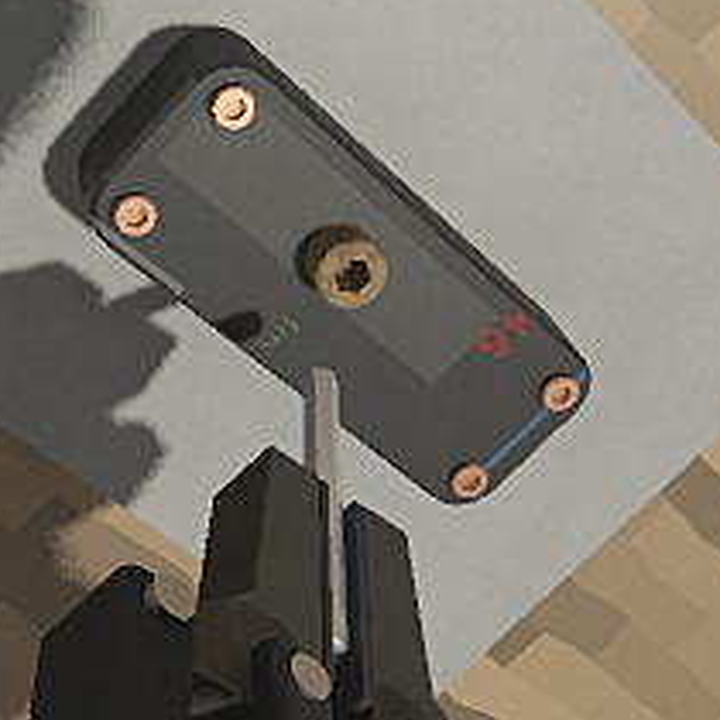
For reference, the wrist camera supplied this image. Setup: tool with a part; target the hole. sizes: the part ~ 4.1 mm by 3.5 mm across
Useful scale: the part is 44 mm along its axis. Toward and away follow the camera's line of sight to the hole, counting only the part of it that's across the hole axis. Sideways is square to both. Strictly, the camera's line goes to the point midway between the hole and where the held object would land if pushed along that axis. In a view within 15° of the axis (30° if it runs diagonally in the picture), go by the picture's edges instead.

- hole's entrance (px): (352,276)
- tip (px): (319,379)
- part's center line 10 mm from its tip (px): (321,432)
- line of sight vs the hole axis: 29.1°
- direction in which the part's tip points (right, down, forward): [-0.01, -0.65, 0.76]
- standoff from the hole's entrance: 10.6 mm
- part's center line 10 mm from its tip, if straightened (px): (340,421)
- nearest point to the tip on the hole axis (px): (375,315)
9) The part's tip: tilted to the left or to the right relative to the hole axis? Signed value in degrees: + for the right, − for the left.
14.7
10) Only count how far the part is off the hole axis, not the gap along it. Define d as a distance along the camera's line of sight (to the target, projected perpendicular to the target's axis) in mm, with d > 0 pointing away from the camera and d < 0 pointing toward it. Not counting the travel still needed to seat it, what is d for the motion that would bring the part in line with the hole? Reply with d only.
-4.0
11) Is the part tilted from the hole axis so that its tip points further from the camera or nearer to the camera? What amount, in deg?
2.0° nearer
